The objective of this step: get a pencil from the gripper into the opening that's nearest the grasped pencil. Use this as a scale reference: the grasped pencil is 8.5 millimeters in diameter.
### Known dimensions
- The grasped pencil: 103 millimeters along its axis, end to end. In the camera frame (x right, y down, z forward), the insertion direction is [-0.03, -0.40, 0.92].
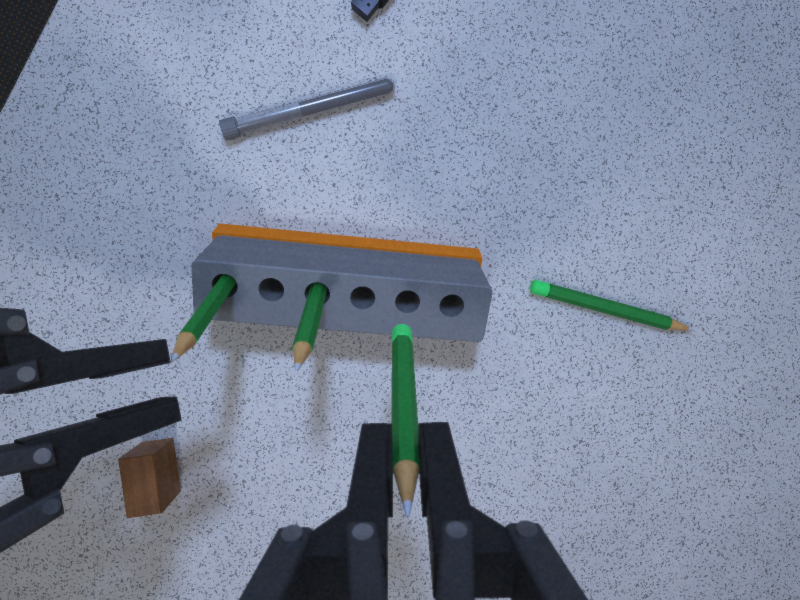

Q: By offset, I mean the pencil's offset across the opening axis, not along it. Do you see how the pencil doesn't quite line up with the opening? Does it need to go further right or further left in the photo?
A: It needs to go further right.

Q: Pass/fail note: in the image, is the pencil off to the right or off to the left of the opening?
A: Off to the left

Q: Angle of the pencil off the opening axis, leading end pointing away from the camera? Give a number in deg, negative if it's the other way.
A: 0.8

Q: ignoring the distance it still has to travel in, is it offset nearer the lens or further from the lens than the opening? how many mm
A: nearer the lens, 4.4 mm

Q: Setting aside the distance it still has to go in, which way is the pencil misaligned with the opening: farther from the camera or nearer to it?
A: Nearer

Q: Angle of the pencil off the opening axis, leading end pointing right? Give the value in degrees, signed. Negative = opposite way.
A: 1.3
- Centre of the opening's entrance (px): (407, 301)
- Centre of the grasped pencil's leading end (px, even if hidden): (401, 331)
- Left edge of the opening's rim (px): (395, 303)
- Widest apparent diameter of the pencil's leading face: 15 px
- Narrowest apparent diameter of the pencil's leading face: 13 px
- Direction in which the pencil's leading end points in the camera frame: [-0.01, -0.39, 0.92]
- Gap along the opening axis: 40.3 mm
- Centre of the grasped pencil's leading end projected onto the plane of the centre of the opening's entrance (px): (398, 294)
